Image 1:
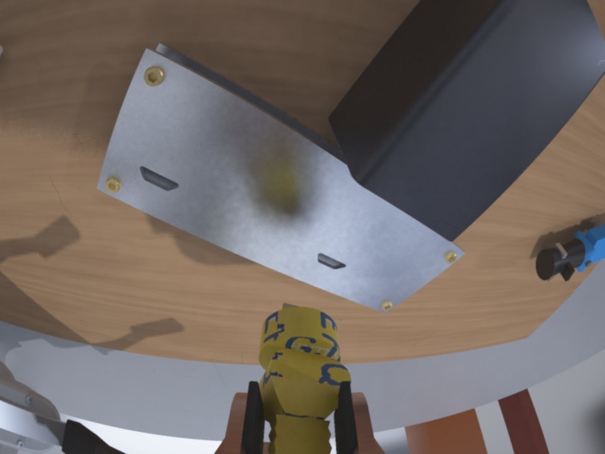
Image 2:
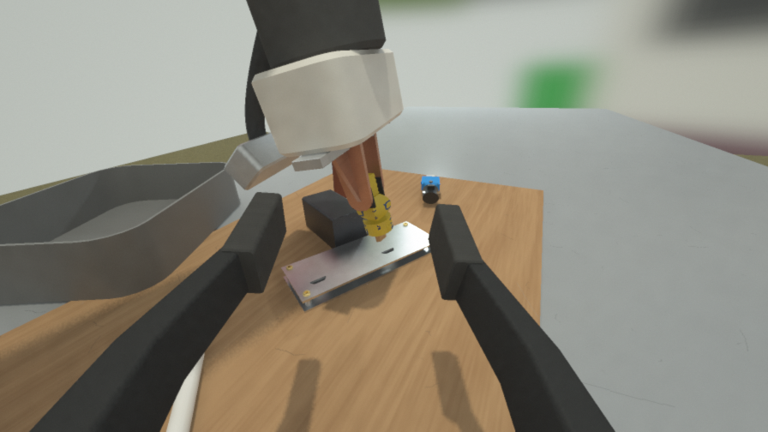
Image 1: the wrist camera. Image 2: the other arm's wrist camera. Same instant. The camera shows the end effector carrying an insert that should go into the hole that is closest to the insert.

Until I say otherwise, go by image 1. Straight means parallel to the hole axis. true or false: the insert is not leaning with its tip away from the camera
false

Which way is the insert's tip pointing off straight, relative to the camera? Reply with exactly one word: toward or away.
away

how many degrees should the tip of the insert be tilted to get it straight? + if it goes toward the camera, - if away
+11°

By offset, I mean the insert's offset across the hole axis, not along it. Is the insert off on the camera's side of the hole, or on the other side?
the camera's side

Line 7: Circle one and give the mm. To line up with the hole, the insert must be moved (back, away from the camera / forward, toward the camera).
Back, away from the camera, 2.3 mm

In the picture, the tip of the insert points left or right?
right

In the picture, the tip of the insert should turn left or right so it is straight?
left

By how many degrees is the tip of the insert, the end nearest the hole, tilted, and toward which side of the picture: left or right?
2° to the right

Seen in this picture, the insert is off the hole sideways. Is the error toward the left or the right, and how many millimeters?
Toward the left, 12.8 mm

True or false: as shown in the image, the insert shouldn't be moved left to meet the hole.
True

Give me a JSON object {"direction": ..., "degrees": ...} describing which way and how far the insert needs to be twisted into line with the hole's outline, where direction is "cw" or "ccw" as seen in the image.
{"direction": "cw", "degrees": 17}

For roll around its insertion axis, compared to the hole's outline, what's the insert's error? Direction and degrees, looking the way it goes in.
Counterclockwise 17°

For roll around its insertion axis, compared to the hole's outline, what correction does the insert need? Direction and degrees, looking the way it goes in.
Clockwise 17°
